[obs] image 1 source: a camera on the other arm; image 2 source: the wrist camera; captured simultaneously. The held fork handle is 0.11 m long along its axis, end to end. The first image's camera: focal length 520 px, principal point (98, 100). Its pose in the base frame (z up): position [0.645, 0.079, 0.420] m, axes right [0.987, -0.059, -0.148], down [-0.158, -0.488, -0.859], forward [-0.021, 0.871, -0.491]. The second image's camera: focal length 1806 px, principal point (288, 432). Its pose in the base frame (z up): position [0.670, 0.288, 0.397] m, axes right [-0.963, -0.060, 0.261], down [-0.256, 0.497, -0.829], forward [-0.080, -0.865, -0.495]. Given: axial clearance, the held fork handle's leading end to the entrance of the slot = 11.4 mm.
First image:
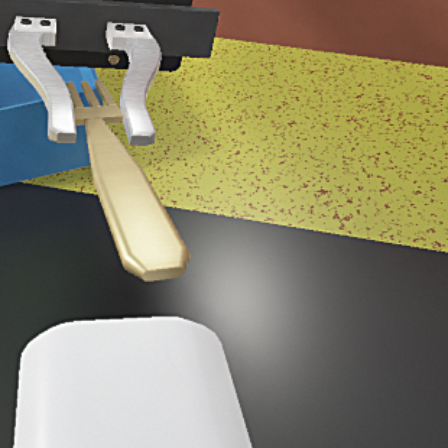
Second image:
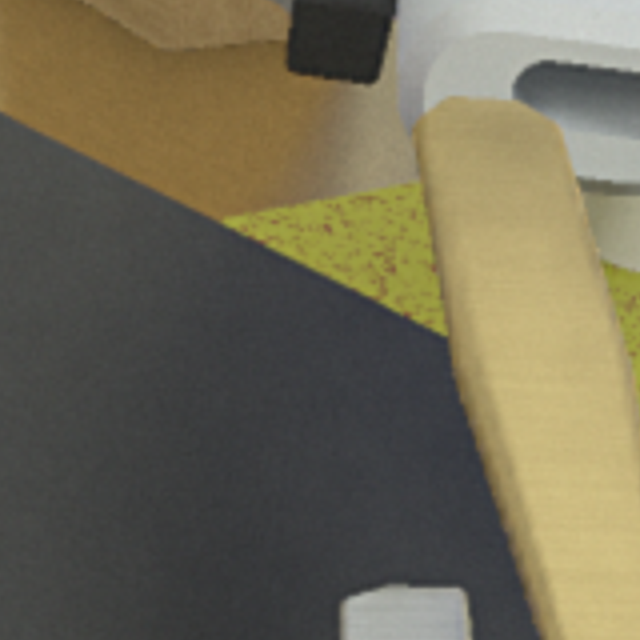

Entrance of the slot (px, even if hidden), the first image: (105, 342)
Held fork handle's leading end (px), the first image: (163, 273)
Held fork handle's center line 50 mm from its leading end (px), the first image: (107, 152)
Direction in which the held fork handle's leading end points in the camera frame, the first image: [0.18, 0.33, -0.93]
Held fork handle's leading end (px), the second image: (481, 110)
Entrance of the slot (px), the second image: (593, 100)
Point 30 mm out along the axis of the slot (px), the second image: (628, 233)
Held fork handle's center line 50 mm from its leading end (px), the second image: (577, 515)
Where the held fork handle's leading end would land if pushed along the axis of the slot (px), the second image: (477, 67)
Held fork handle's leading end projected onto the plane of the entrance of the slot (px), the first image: (175, 331)
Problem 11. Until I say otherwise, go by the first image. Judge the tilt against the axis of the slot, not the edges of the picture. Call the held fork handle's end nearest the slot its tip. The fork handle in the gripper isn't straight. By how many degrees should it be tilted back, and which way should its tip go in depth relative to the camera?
8.9°, tip away from the camera
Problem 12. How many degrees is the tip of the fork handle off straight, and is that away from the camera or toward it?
8.9°, toward the camera
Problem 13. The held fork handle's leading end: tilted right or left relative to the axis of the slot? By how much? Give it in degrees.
Right, 8.0 degrees
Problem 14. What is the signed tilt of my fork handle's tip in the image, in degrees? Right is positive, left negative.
8.0°
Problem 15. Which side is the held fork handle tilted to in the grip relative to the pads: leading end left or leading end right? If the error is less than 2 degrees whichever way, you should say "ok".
Right
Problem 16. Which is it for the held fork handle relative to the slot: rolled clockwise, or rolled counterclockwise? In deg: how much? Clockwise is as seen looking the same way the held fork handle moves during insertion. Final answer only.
Counterclockwise, 0.9 degrees
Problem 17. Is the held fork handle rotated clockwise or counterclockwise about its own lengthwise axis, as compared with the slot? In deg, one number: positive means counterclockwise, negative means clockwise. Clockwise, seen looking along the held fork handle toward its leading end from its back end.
+0.9
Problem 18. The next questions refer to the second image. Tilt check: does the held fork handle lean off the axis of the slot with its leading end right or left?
Left
